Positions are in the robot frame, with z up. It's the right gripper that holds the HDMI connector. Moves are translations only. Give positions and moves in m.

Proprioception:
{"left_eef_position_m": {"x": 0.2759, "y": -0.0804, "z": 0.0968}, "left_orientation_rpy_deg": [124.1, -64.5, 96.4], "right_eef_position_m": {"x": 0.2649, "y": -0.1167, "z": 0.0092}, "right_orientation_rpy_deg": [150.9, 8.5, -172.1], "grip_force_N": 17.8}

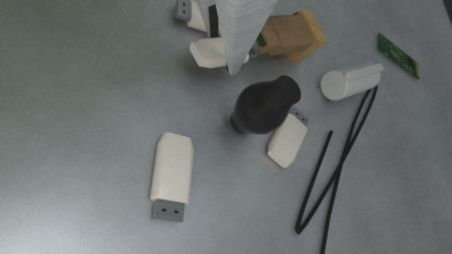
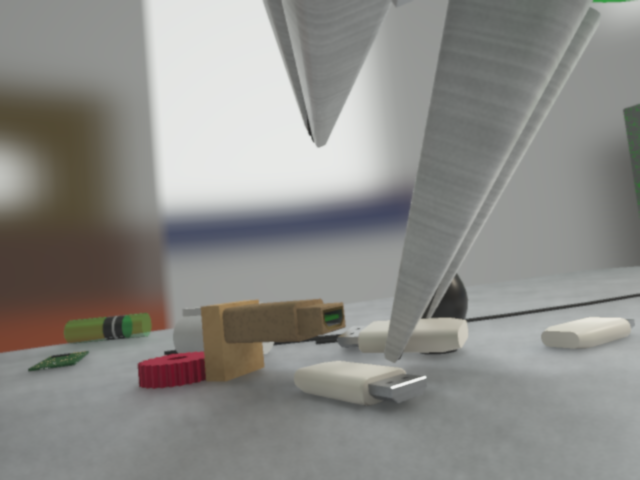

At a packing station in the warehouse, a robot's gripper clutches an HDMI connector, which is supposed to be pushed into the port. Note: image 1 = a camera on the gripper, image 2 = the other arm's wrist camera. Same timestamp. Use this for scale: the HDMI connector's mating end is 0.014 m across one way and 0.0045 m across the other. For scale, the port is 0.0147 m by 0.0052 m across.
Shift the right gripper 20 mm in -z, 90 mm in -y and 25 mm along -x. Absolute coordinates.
{"x": 0.2399, "y": -0.2067, "z": -0.0108}
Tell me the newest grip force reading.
17.8 N
